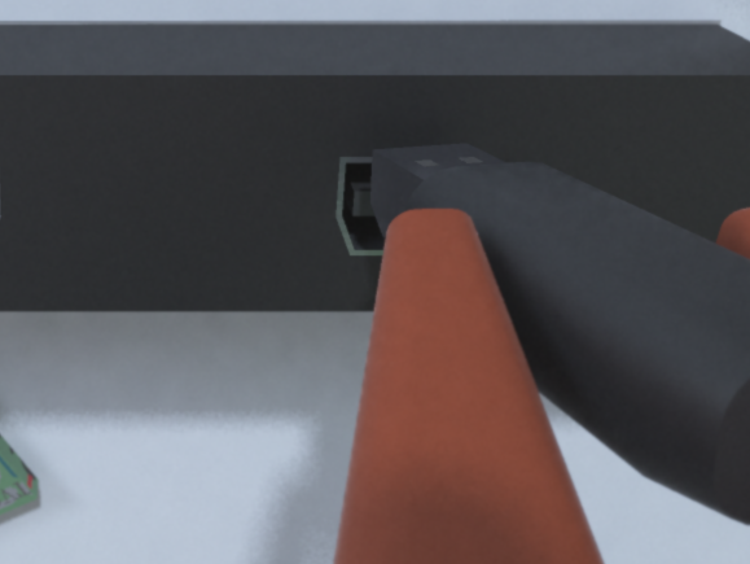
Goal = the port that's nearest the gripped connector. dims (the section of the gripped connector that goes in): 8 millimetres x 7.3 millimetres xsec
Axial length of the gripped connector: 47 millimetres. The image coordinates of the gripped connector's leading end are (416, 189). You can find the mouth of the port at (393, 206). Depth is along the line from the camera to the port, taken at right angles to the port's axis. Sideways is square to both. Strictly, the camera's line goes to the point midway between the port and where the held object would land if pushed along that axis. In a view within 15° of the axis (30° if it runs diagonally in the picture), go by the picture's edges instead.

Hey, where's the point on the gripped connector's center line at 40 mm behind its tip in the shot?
(722, 378)
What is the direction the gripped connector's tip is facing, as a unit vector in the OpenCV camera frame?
[-0.19, -0.32, 0.93]
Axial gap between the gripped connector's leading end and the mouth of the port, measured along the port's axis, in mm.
3.3 mm
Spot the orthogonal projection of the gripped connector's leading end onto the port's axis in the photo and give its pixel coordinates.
(400, 220)
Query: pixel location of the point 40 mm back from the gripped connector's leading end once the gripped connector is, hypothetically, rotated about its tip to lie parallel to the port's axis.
(573, 442)
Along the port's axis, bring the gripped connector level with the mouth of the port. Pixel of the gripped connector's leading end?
(408, 176)
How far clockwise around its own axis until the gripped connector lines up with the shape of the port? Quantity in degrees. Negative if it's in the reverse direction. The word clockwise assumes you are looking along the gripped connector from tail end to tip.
+0.8
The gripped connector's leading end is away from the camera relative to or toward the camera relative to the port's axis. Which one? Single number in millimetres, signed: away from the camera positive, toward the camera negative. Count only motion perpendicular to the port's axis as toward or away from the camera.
-1.7
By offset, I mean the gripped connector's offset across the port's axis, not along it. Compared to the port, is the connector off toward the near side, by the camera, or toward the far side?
Toward the near side, 1.7 mm.
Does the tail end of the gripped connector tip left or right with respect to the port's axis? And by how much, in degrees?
right, 11.9°
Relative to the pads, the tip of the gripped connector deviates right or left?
left
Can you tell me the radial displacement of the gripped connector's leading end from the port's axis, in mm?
2.9 mm
